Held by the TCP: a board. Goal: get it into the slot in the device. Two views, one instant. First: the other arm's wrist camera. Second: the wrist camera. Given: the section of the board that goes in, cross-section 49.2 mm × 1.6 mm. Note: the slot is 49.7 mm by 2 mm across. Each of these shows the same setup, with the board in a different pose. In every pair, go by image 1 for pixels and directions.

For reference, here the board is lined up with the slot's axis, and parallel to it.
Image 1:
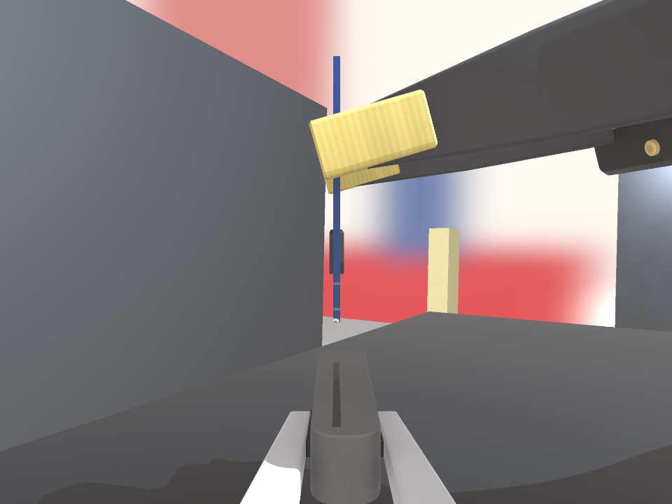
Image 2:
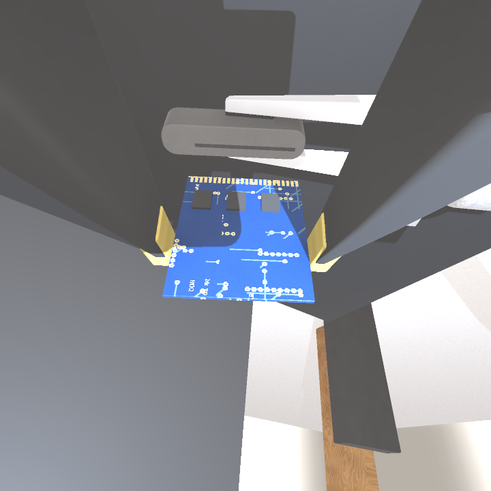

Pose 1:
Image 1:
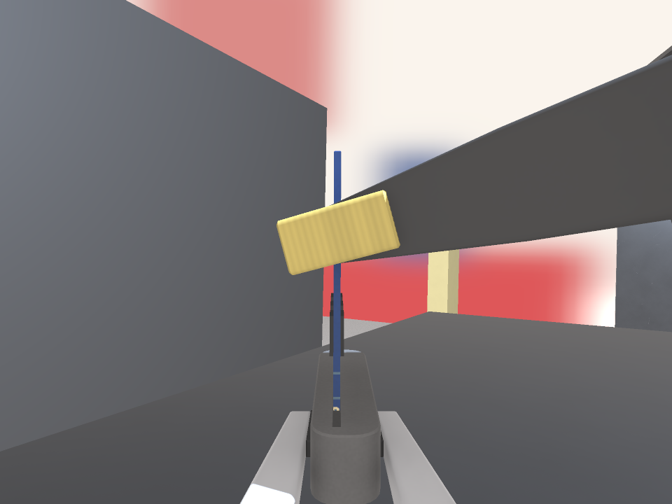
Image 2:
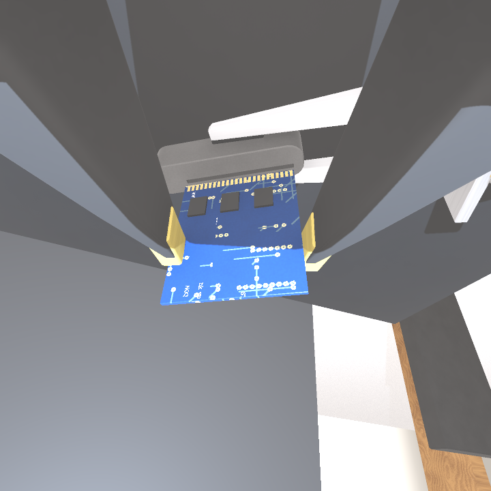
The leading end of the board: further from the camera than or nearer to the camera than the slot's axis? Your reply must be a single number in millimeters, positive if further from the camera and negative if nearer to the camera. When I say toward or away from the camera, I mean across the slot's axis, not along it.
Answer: 0.0
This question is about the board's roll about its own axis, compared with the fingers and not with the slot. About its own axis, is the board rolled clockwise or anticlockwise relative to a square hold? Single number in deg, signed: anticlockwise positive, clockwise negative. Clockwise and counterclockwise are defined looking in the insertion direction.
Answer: 14
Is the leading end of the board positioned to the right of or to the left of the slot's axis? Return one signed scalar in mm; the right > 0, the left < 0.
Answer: 0.0
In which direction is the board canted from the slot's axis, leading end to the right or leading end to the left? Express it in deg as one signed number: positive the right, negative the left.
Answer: 0
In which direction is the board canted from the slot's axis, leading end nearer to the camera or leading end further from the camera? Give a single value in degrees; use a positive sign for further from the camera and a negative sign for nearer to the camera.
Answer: 0
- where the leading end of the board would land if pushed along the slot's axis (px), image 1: (336, 388)

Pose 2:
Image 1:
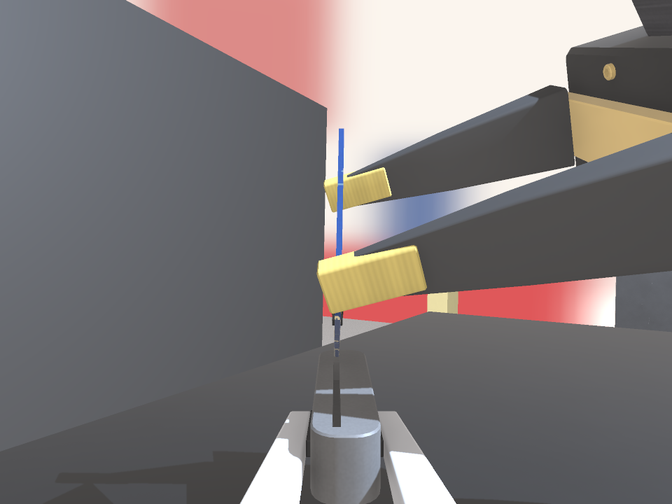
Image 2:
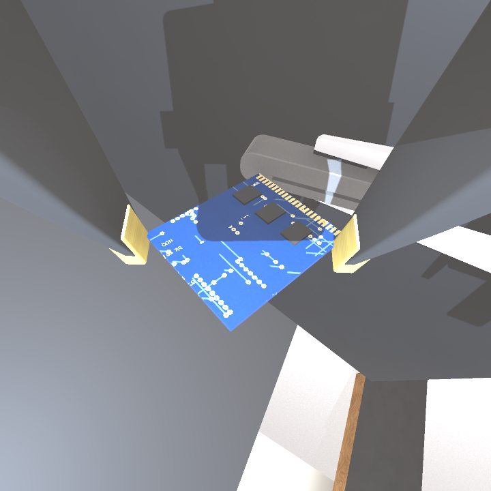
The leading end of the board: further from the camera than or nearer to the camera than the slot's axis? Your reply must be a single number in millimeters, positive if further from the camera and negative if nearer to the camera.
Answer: 9.0
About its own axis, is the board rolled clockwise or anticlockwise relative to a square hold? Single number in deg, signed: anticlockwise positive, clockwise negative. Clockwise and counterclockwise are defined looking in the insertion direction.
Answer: -1
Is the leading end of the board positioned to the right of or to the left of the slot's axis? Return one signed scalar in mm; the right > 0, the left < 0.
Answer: 0.1
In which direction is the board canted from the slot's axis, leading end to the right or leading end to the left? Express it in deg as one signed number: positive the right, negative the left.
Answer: -1
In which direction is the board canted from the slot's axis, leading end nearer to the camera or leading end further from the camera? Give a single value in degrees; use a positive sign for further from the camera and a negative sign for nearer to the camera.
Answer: -27
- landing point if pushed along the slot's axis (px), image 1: (337, 378)
